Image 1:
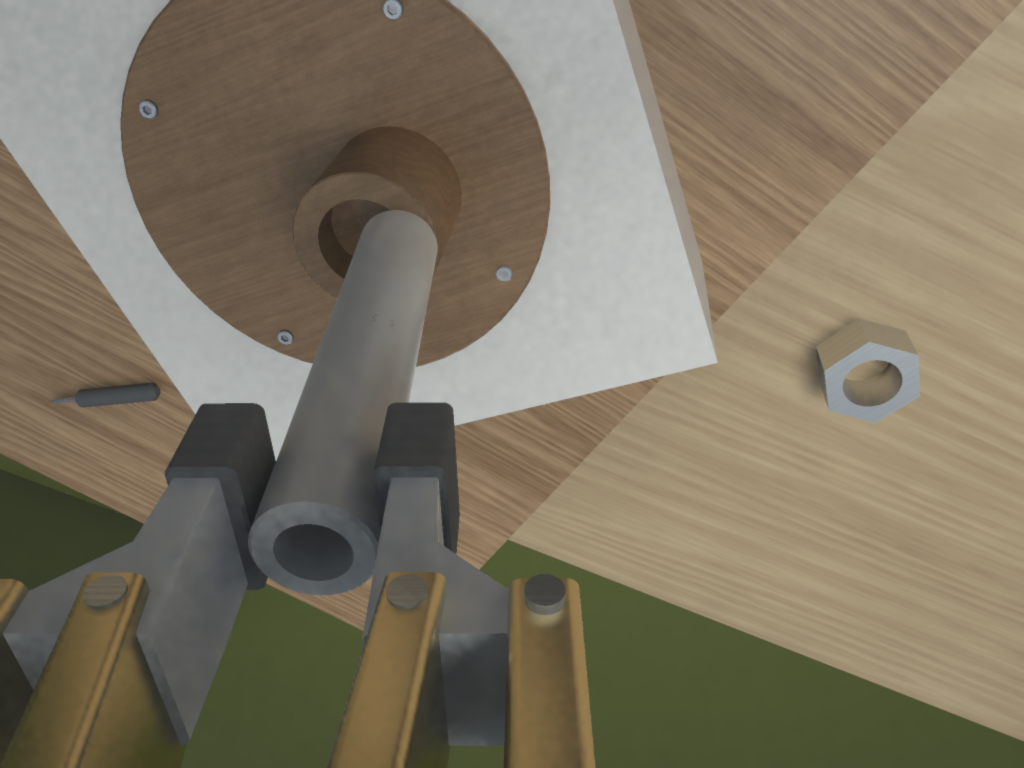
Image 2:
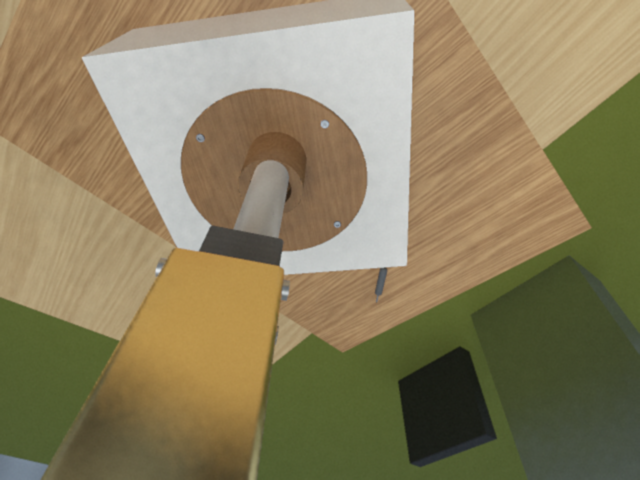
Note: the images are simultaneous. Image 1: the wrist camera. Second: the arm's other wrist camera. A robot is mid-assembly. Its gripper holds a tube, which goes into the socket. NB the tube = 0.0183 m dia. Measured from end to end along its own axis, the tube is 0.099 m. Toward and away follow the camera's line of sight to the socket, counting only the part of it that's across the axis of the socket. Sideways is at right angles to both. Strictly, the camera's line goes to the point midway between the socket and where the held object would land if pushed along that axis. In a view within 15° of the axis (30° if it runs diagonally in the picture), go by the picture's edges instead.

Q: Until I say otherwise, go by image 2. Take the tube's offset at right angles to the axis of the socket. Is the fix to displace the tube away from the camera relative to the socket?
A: Yes
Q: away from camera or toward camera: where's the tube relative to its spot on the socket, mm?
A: toward camera, 8.5 mm
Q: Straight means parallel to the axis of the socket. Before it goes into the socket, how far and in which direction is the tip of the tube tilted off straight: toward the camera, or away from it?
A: 6° away from the camera
